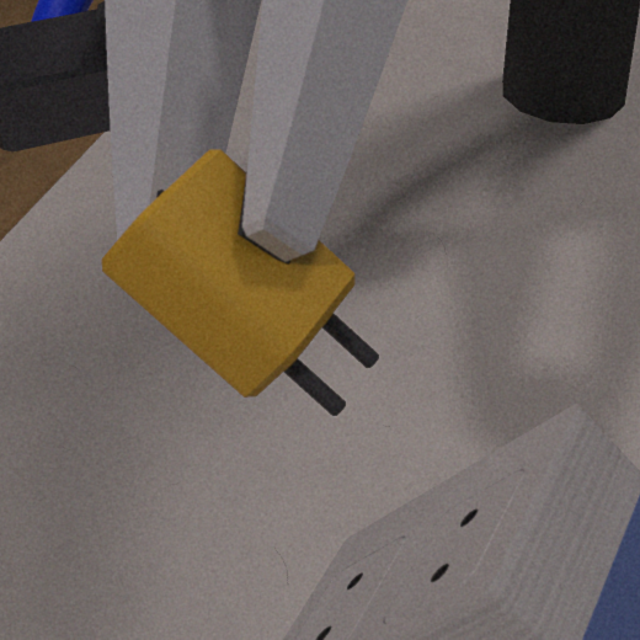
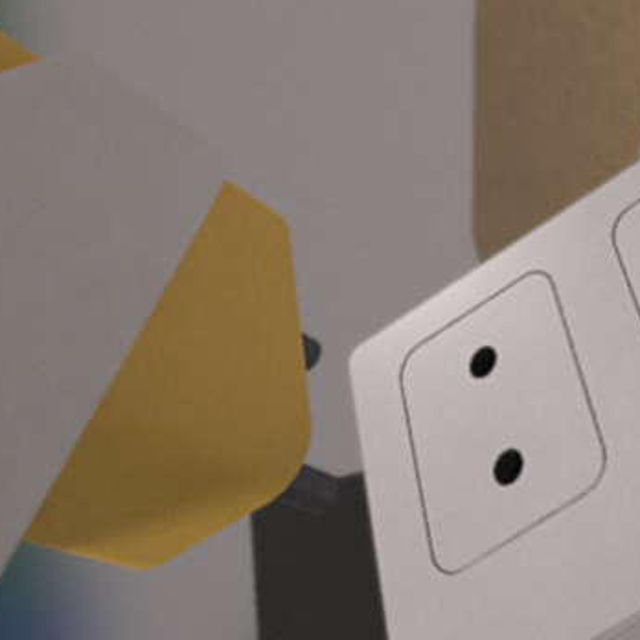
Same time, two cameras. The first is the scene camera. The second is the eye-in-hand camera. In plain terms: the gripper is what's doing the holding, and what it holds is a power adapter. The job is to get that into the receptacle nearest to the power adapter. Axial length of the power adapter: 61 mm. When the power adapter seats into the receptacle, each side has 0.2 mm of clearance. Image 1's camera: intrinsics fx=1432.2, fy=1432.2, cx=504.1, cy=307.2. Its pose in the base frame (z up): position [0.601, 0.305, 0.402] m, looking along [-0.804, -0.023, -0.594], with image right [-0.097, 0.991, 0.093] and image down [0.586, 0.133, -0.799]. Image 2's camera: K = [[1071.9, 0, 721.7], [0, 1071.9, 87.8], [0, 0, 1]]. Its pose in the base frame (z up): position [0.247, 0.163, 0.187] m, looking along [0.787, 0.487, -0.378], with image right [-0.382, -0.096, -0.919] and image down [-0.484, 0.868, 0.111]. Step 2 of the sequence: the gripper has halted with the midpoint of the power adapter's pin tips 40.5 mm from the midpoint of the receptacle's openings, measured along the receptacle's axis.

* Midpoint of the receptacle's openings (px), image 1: (454, 544)
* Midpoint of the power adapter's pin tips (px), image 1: (358, 386)
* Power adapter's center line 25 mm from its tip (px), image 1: (277, 313)
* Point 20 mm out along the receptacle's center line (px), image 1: (395, 485)
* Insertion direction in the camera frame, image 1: [0.67, 0.71, 0.21]
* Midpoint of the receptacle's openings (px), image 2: (495, 412)
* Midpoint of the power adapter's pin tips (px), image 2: (317, 422)
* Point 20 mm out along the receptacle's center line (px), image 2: (412, 375)
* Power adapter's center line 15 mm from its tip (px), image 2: (228, 382)
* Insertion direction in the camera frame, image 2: [0.44, 0.49, 0.75]
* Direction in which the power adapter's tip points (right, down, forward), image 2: [0.37, 0.54, 0.76]
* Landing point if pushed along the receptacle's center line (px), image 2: (513, 493)
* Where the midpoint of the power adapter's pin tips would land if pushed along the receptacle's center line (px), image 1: (475, 505)

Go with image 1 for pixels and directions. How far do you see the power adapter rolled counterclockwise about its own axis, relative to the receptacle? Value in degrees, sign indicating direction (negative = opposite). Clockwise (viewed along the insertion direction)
0

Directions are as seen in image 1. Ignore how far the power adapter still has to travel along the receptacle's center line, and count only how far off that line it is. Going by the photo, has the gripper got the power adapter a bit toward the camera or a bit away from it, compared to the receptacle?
A bit away from the camera, 9.5 mm.

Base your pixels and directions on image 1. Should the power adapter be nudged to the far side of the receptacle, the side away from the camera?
No

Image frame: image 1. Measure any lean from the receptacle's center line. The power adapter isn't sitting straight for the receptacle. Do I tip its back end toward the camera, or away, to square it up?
Toward

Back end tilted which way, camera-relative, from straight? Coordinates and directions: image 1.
Away from the camera.

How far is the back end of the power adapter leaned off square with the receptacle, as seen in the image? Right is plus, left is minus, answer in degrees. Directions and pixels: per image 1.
-3°

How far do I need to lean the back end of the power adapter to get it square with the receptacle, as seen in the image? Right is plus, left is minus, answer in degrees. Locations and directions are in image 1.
3°

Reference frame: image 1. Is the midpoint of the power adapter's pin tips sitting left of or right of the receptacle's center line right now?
Right

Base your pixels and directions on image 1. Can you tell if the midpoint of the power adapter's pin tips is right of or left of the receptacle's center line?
Right
